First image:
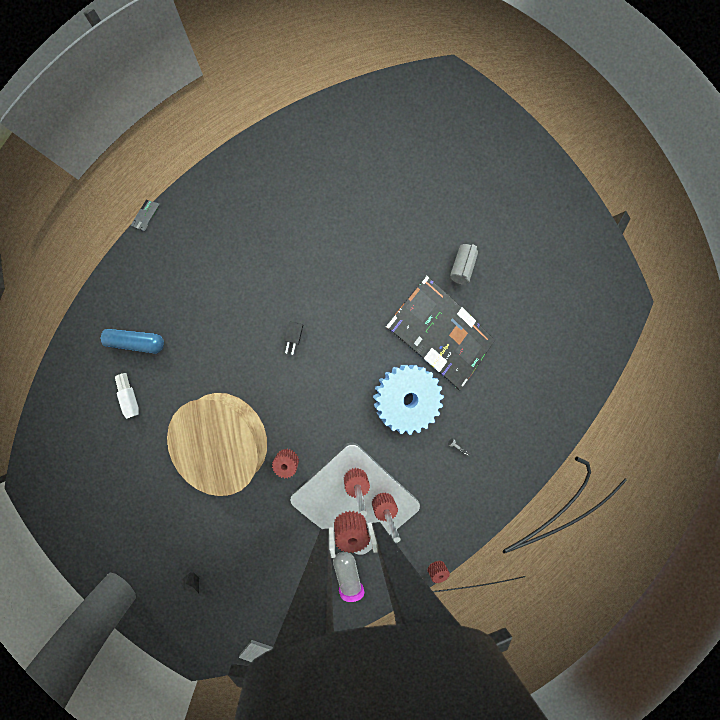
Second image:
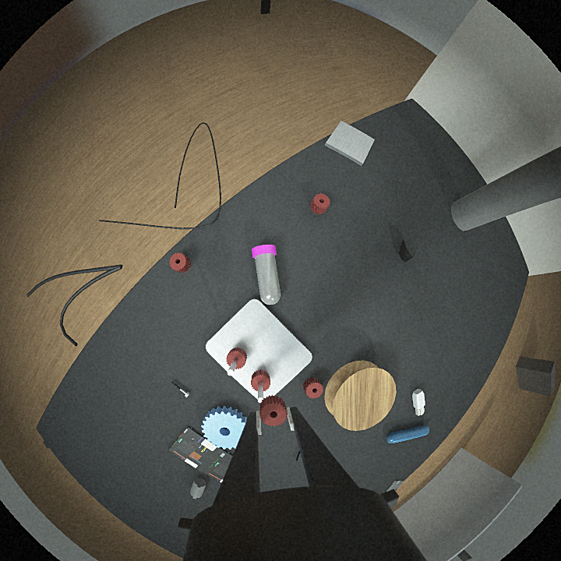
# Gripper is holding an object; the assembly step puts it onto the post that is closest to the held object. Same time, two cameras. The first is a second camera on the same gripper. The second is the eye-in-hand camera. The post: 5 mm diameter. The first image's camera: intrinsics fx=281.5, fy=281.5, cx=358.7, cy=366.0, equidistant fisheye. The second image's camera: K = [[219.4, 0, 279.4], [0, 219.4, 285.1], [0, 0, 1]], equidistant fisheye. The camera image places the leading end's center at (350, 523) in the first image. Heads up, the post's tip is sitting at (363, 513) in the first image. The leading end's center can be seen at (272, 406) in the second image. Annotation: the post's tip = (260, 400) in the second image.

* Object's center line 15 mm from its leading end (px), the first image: (352, 538)
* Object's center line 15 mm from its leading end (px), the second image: (273, 413)
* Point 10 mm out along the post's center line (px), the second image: (260, 405)
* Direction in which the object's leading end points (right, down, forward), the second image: [-0.07, 0.17, 0.98]
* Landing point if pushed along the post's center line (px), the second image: (271, 400)
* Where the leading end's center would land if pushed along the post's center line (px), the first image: (348, 514)

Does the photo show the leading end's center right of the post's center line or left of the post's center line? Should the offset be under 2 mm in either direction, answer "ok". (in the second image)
Right

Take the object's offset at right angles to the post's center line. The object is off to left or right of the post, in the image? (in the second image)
Right

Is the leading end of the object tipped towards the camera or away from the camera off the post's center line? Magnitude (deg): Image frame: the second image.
Away, 5.3 degrees

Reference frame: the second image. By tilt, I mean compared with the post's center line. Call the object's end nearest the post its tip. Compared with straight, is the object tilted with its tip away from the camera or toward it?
It's tilted with its tip away from the camera.

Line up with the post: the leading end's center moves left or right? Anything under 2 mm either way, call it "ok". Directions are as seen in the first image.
Right

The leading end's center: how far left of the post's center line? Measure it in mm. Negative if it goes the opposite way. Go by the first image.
+9.1
